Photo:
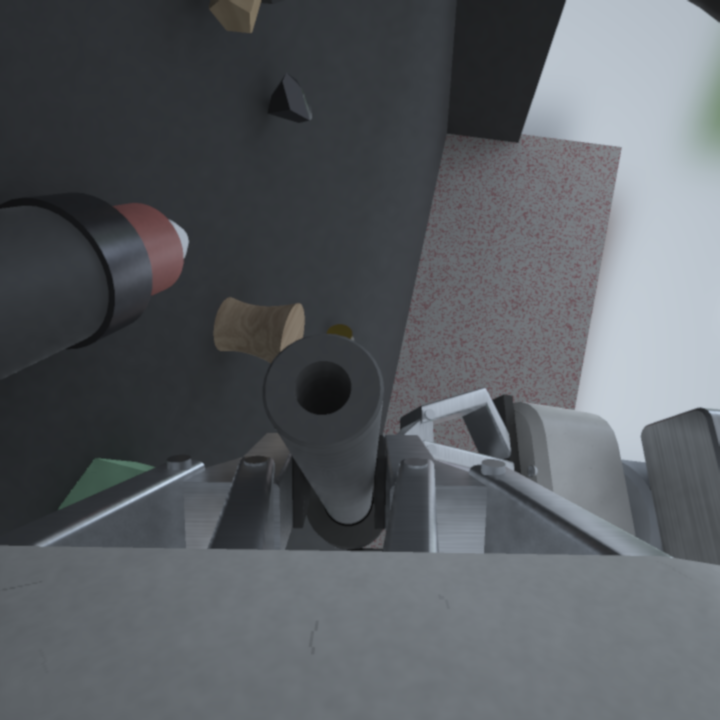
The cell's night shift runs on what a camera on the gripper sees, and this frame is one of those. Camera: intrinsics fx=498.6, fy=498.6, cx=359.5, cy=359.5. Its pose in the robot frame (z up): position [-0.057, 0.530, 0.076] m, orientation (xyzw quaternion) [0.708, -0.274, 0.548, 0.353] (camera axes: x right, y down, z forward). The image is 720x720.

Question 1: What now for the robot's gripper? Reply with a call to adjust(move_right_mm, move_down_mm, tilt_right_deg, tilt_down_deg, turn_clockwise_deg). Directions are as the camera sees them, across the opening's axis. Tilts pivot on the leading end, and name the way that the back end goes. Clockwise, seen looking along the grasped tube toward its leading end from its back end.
adjust(0.0, -0.1, 0, 0, 0)

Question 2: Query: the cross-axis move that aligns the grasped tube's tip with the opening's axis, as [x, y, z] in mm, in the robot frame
[0.1, 0.0, 0.0]

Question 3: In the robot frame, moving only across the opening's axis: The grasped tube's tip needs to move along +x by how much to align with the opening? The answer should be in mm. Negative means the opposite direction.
0.1

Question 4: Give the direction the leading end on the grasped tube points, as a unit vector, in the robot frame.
[0.24, -0.97, -0.06]

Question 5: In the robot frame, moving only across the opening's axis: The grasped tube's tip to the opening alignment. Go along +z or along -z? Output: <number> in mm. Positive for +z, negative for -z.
0.0

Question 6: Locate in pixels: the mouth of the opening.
(348,500)

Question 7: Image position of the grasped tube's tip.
(348,499)

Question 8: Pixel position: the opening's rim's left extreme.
(323,500)

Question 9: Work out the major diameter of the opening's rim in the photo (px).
52

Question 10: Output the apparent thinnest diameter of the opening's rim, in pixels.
50

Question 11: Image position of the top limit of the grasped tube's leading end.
(348,476)

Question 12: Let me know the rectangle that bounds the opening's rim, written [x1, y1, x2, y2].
[323, 474, 373, 526]

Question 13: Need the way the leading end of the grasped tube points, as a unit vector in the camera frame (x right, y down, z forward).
[0.01, 0.38, 0.92]

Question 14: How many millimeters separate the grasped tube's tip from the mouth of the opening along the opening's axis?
Can't tell exactly from nearly end-on: probably 0 to 17 mm. A look from the side would settle it.

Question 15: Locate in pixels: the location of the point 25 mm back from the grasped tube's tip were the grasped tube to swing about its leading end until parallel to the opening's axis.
(346,488)

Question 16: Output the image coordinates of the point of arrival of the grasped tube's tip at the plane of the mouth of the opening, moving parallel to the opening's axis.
(348,500)

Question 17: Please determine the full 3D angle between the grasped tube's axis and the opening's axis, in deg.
0
